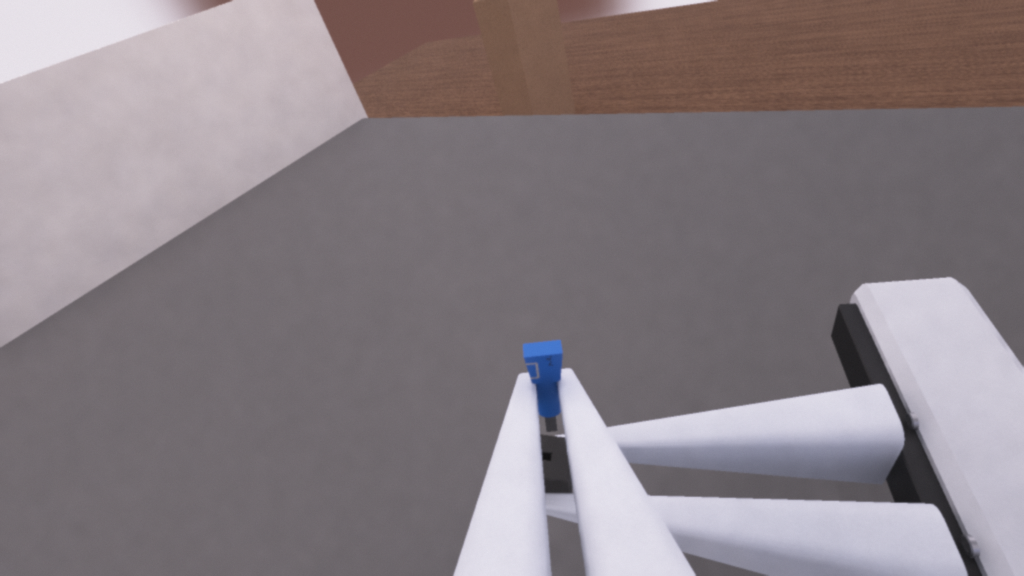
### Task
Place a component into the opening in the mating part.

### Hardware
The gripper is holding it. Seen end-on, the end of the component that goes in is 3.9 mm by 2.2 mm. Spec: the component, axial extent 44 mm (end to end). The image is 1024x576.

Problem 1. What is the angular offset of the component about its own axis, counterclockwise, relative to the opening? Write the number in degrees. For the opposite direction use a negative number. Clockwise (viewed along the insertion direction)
+13
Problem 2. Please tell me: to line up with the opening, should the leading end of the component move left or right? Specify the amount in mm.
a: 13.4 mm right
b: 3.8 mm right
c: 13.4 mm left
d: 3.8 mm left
d
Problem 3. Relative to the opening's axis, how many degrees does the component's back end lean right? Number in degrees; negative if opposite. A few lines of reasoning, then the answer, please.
Tip at (551, 428)
30 mm back along its center line: (545, 377)
If it were straight, that would be at (544, 381)
The difference has a component of 1.6 px right
At about 3.2 px/mm, that's 1.6 / 3.2 = 0.5 mm
Its back end leans asin(0.5 / 30) = 1° that way, so its tip points left
So: +1
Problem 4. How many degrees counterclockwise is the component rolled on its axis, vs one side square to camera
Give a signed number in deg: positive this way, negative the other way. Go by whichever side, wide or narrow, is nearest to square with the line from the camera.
0
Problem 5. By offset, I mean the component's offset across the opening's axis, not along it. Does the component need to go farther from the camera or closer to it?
Closer to the camera, by 8.2 mm.
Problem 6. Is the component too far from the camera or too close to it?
Too far from the camera, by 8.2 mm.
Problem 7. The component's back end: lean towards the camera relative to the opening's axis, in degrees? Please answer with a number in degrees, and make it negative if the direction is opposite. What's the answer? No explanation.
-3
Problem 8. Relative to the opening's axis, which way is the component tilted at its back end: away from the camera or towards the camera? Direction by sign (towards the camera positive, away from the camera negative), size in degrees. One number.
-3
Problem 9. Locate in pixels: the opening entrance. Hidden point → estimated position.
(545, 455)
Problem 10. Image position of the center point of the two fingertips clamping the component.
(545, 378)
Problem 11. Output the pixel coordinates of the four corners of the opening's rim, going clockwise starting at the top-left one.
(539, 451), (551, 452), (550, 460), (538, 459)
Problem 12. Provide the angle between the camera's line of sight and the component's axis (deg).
31 degrees
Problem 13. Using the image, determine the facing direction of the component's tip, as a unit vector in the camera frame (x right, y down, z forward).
[0.12, 0.74, 0.66]
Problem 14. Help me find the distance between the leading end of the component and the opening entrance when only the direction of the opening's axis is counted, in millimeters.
2.8 mm
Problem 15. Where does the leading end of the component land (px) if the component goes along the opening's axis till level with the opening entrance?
(552, 432)
